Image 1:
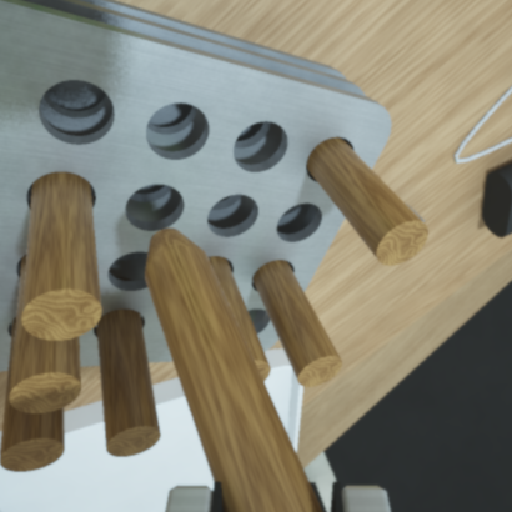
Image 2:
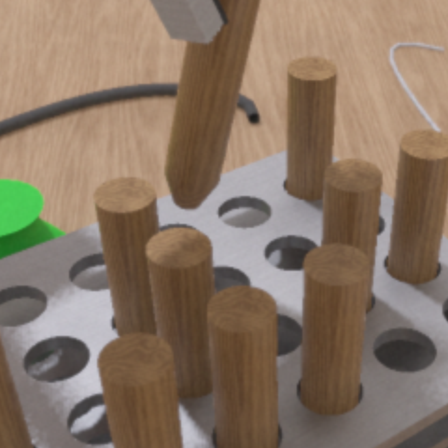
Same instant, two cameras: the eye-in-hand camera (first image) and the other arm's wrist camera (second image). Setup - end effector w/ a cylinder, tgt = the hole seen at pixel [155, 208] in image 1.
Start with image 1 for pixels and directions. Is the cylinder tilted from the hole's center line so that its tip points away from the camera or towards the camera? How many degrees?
12° towards
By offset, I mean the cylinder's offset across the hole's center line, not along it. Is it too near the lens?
Yes
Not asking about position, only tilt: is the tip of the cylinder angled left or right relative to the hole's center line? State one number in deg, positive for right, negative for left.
-5
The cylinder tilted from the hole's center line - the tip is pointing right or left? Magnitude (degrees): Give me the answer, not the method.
5° left
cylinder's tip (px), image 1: (165, 238)
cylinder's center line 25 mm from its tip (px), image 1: (197, 320)
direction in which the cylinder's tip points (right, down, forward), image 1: [-0.42, -0.70, 0.58]
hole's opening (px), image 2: (220, 284)
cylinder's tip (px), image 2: (186, 201)
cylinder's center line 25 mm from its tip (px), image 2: (201, 128)
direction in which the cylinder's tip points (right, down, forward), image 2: [-0.26, 0.69, 0.68]
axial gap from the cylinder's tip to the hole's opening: 27 mm
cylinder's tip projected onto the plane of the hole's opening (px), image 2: (193, 273)
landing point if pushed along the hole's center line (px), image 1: (149, 181)
